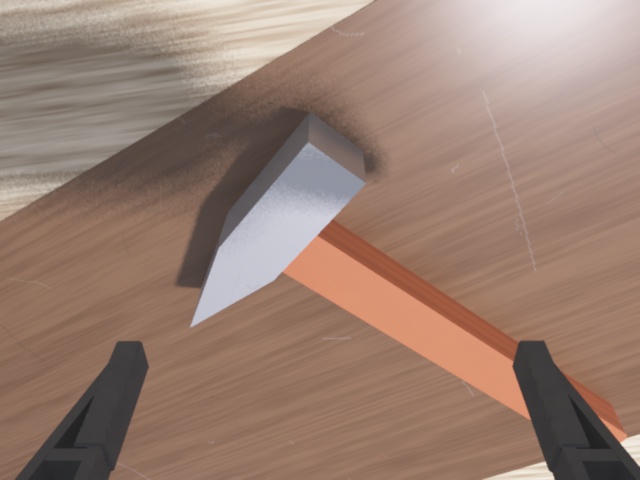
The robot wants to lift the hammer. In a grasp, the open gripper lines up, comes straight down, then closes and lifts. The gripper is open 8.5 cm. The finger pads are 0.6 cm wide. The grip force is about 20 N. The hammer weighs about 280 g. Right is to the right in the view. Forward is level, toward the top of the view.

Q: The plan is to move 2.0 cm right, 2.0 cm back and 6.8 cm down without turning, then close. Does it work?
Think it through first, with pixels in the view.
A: Open fingertips: (263, 248) and (506, 247)
Their height above the table: 0.9 cm
Way in: a finger hits the hammer at (243, 261).
Answer: No

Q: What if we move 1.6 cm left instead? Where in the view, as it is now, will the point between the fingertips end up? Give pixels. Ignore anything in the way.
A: (260, 353)

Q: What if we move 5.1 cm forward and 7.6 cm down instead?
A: (330, 32)
